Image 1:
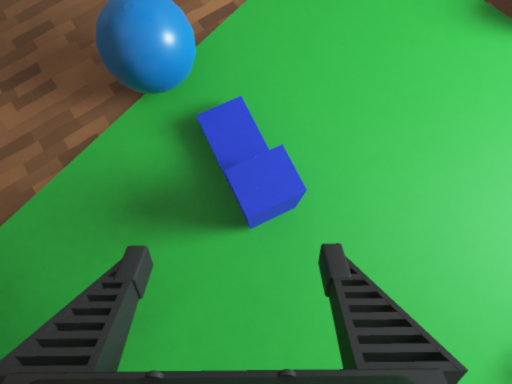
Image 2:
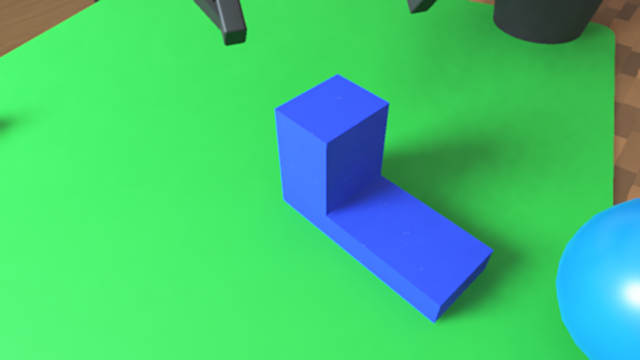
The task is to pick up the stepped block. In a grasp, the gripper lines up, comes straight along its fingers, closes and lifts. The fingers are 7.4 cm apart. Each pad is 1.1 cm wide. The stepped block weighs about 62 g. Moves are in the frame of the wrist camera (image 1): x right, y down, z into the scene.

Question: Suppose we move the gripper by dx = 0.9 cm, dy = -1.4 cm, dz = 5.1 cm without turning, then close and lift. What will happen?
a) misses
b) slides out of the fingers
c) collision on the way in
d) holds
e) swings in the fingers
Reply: b

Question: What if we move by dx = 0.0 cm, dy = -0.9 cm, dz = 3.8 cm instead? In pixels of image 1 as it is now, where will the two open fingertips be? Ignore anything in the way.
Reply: (173, 226) and (304, 224)

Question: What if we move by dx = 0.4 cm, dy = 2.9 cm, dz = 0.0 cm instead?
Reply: (159, 321) and (327, 319)

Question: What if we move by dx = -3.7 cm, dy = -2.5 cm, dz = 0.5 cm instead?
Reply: (73, 199) and (236, 196)

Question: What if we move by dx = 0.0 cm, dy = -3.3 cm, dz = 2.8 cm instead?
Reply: (168, 181) and (308, 180)

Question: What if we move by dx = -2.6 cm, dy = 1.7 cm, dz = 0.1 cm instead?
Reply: (93, 292) and (260, 290)

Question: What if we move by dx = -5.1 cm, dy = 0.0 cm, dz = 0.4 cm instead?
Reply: (42, 253) and (205, 251)
